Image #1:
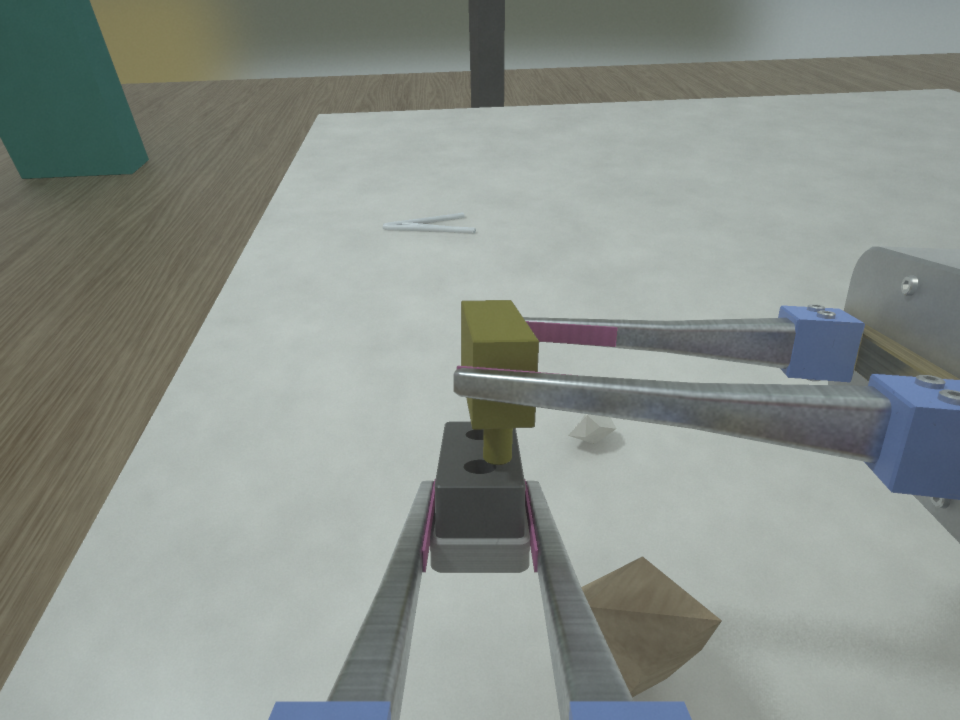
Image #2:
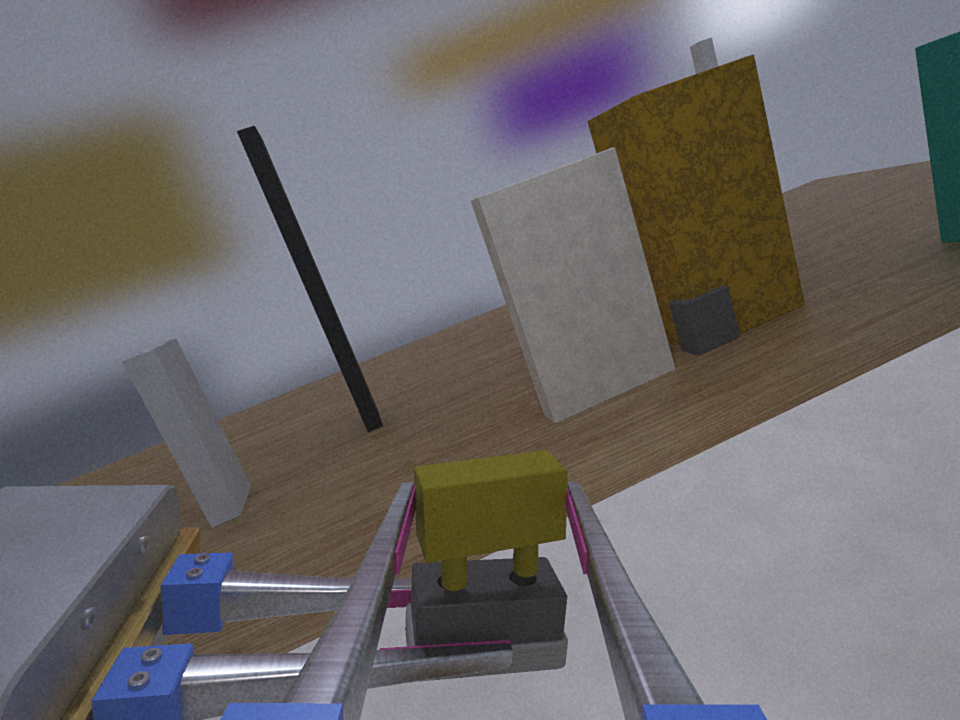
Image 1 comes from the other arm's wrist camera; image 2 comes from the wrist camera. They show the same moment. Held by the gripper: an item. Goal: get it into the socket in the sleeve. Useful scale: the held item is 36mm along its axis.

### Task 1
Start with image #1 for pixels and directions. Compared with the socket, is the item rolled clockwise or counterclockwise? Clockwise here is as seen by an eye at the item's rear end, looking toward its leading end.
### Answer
counterclockwise
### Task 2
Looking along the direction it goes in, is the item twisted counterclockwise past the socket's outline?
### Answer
Yes.
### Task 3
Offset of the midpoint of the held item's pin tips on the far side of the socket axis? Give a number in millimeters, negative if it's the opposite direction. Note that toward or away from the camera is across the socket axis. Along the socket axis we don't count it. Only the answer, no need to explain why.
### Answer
0.1
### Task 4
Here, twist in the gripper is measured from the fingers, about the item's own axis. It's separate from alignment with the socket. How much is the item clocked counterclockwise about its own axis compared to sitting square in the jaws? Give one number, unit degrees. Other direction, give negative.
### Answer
17
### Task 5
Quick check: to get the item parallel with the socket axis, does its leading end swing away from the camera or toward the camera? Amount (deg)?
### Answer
toward, 4 deg
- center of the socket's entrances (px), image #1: (480,449)
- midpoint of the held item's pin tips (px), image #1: (492,439)
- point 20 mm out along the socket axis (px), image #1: (480,382)
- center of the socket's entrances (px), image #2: (487,579)
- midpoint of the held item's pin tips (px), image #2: (490,577)
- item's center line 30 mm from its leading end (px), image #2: (490,486)
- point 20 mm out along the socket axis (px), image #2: (491,520)
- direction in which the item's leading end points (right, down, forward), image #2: [0.01, 0.97, 0.24]
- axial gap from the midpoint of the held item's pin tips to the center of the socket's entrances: 2.9 mm
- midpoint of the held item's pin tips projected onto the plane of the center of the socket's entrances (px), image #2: (490,586)
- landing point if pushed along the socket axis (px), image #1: (492,449)
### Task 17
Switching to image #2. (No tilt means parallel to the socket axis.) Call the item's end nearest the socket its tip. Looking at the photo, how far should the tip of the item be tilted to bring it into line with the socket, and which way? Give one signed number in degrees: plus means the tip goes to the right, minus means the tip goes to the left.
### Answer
-4°
